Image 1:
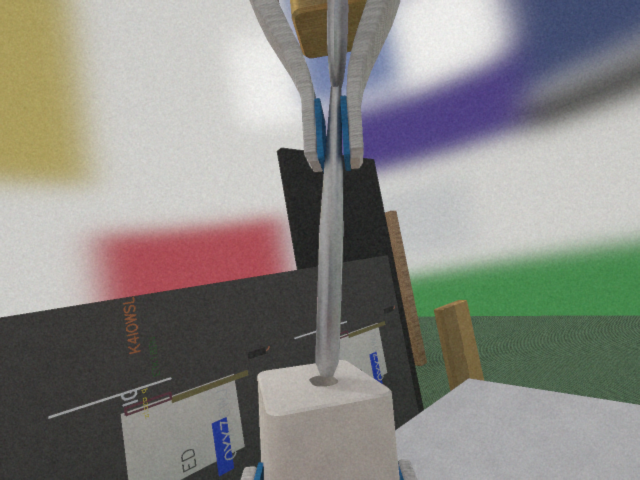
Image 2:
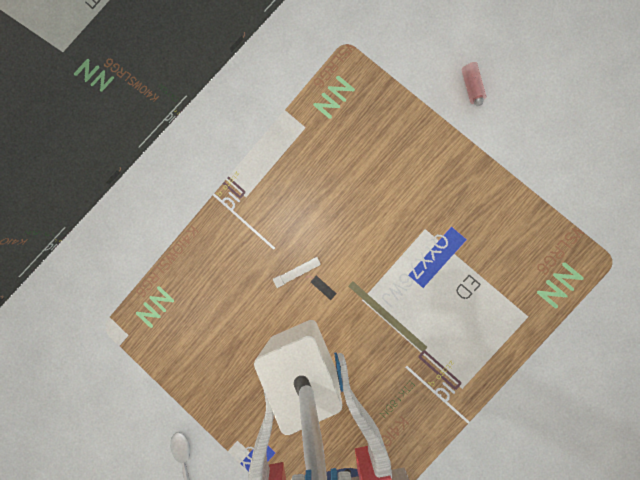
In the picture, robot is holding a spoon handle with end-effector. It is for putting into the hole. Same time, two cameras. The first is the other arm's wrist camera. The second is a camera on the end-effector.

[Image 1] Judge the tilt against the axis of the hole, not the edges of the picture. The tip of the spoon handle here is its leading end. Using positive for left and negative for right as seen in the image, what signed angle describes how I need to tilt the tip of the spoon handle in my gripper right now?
-6°
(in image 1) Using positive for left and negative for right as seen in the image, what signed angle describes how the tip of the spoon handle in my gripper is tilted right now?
6°
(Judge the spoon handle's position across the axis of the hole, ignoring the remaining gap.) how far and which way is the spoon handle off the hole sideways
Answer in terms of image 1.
1.3 mm right
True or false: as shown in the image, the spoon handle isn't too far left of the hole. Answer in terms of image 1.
True
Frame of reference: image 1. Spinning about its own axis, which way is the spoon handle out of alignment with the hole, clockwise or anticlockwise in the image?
It's out clockwise.
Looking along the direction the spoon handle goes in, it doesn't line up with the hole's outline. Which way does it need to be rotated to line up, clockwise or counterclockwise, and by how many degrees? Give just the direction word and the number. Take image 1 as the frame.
counterclockwise 21
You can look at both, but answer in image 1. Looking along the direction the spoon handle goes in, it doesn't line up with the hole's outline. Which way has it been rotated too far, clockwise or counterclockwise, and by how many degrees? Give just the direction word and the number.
clockwise 21
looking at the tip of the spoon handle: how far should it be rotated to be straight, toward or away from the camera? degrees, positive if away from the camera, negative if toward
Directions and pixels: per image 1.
-7°
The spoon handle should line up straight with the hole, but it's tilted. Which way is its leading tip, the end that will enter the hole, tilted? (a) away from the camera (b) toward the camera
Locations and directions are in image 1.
a
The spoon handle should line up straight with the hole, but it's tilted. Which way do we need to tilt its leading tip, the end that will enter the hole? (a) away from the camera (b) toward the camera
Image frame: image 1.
b
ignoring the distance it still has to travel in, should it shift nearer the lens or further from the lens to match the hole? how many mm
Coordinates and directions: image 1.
further from the lens, 1.8 mm
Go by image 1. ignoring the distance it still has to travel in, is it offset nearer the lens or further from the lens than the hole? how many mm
nearer the lens, 1.8 mm
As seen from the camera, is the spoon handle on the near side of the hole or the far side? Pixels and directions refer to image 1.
near
